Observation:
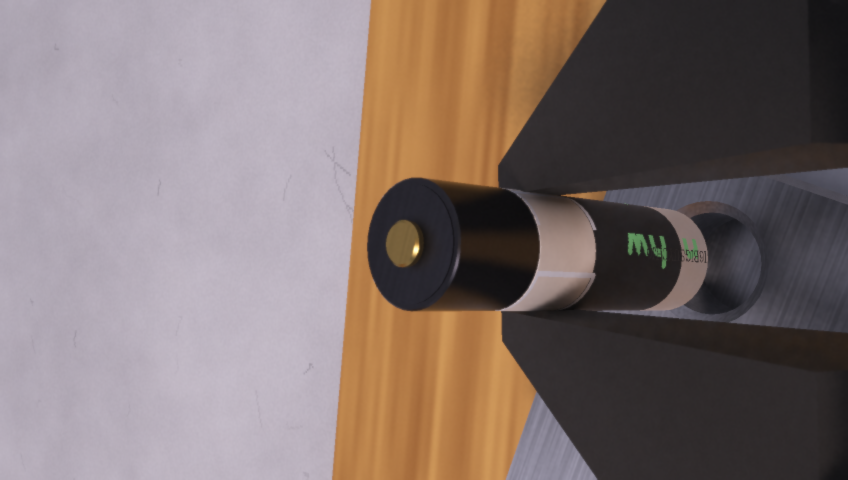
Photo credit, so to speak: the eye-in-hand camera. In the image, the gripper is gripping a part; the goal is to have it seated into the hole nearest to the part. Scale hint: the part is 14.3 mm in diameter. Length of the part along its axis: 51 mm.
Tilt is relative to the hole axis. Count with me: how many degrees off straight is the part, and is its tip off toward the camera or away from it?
8 degrees, toward the camera.

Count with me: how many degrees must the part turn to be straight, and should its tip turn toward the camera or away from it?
8 degrees, away from the camera.

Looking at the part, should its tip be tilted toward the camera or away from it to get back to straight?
away
